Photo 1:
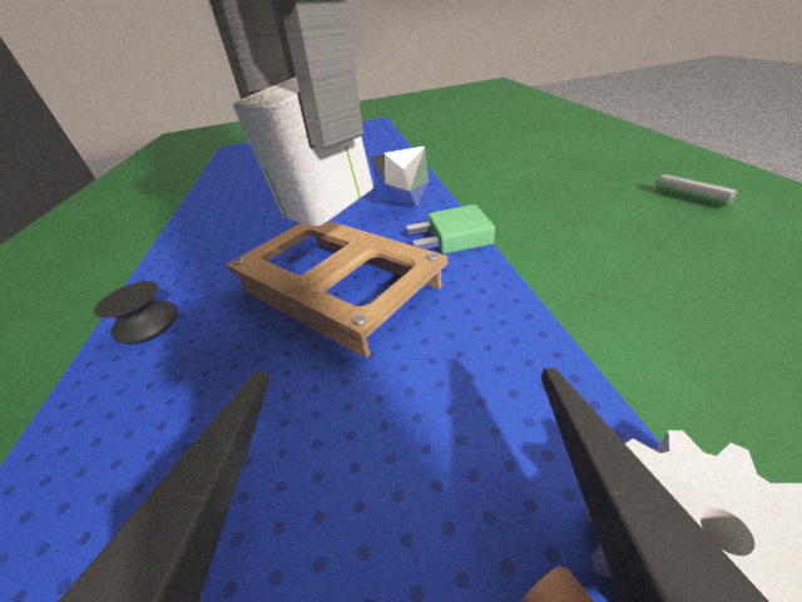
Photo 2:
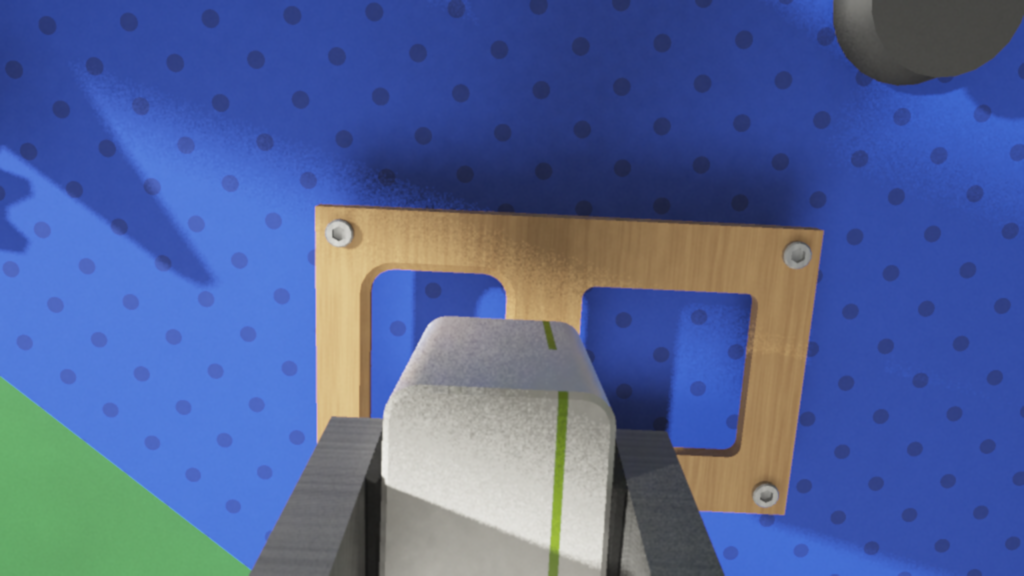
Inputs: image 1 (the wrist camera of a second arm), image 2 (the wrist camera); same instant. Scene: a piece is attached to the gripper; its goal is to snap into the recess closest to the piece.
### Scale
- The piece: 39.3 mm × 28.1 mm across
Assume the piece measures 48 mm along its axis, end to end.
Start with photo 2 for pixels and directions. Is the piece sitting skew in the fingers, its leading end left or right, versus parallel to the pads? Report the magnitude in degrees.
0 degrees

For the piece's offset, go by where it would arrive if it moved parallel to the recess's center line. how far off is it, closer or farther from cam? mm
closer, 3.6 mm

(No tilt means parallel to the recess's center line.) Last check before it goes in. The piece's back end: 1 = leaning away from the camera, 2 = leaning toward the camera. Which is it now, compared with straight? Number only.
2

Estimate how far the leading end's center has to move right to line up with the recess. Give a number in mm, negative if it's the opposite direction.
-14.6
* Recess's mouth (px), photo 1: (368, 274)
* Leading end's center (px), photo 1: (328, 201)
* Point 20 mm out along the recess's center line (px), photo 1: (360, 240)
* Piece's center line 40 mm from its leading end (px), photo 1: (297, 109)
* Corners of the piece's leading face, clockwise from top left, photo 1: (281, 216), (337, 180), (374, 187), (318, 227)
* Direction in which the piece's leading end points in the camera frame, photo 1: [0.17, 0.71, 0.68]
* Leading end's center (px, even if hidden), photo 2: (498, 424)
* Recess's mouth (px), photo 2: (435, 363)
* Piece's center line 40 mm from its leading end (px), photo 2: (495, 518)
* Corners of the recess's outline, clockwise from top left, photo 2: (368, 270), (507, 276), (499, 452), (367, 446)
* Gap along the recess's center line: 38.0 mm
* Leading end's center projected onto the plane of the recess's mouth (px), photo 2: (501, 359)
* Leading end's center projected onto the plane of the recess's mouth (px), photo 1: (346, 268)

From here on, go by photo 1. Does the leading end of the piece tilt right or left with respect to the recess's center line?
Right

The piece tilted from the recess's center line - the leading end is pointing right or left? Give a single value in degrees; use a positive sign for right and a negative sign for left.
4
